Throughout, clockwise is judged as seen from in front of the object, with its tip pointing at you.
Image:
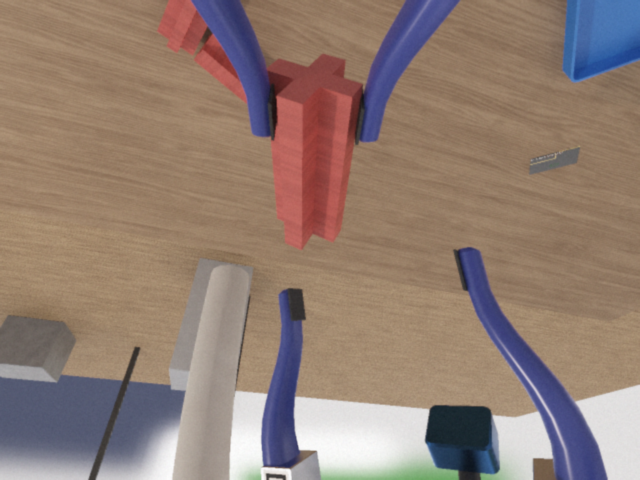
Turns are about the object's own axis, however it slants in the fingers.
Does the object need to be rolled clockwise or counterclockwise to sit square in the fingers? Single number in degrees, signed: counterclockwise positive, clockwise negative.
-26
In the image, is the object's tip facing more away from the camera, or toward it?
away
